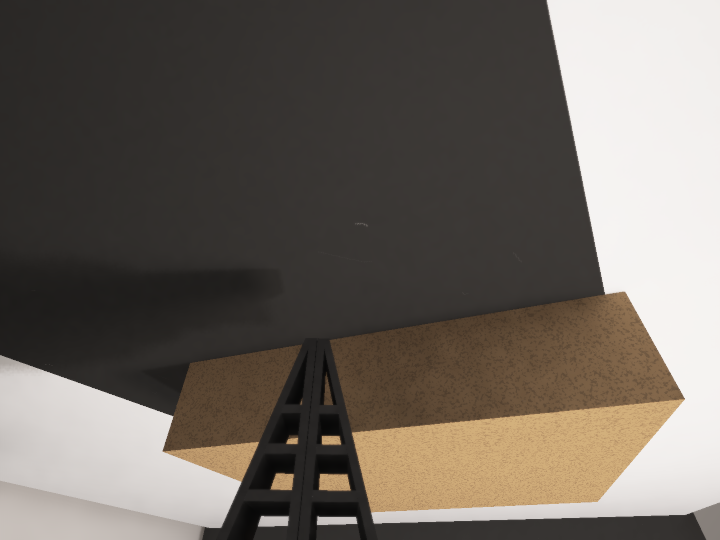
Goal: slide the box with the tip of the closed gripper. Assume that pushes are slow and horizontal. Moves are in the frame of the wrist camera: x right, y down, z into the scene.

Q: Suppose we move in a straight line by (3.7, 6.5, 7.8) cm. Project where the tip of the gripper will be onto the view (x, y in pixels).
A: (404, 442)

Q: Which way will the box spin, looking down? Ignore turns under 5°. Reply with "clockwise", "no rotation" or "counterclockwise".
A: no rotation
